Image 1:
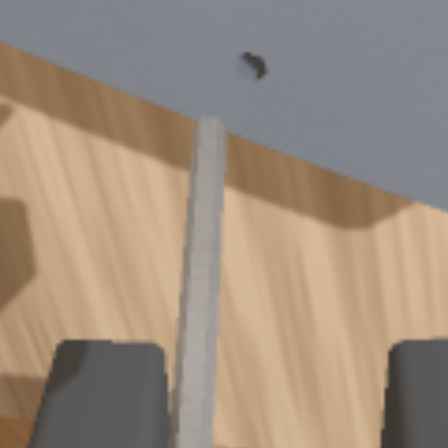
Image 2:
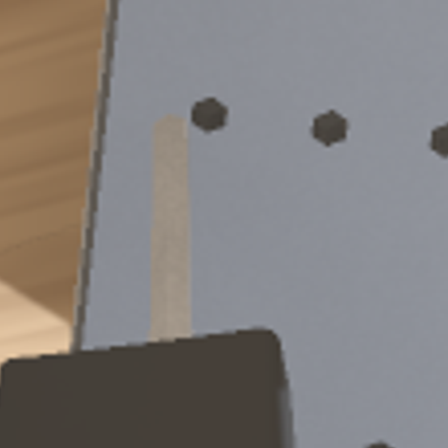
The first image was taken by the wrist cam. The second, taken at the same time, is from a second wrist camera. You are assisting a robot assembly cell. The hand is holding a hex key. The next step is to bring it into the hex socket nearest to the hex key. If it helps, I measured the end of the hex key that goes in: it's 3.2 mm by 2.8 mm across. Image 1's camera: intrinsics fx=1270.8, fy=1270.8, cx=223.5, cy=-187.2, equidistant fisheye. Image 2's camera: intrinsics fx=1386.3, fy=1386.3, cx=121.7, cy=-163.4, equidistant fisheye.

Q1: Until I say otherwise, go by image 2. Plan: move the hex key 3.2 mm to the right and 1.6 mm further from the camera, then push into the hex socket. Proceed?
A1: Not yet. Swing the hex key's tail end 4° to the left and 13° nearer to the camera, pivoting on its tip. Roll it 17° clockwise, as seen from its tail end. Then make that move, and guide it straight in.
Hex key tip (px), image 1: (210, 127)
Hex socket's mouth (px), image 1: (250, 67)
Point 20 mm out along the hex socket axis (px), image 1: (194, 201)
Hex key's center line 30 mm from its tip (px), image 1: (195, 367)
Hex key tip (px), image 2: (171, 127)
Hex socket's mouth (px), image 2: (209, 115)
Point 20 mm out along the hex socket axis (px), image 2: (202, 219)
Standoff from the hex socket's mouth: 6.8 mm
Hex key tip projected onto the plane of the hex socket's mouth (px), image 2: (175, 96)
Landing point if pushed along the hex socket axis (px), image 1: (228, 85)
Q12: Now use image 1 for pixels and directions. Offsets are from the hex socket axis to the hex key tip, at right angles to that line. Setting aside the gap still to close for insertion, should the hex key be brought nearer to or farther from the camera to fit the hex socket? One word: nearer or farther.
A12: nearer
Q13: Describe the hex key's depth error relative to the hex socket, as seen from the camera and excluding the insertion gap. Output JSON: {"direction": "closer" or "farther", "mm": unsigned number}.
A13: {"direction": "farther", "mm": 3.3}
